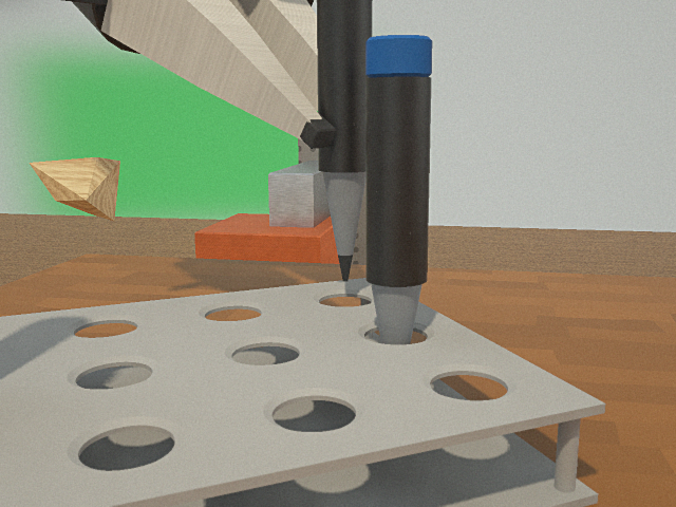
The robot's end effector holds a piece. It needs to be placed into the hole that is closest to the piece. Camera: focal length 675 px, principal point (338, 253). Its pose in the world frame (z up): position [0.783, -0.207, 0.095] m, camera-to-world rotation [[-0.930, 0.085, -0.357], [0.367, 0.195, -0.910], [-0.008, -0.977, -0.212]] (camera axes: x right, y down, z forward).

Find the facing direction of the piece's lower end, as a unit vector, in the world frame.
[0.00, 0.00, -1.00]
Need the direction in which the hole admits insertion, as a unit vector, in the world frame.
[0.00, 0.00, -1.00]
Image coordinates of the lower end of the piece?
(345, 281)
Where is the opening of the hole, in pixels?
(345, 297)
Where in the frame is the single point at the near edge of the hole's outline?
(345, 305)
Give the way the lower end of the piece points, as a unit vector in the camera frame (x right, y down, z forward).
[0.01, 0.98, 0.22]
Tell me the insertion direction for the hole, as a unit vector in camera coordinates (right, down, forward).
[0.01, 0.98, 0.21]
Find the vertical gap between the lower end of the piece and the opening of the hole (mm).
6.4
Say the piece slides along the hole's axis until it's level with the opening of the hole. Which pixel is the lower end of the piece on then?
(345, 297)
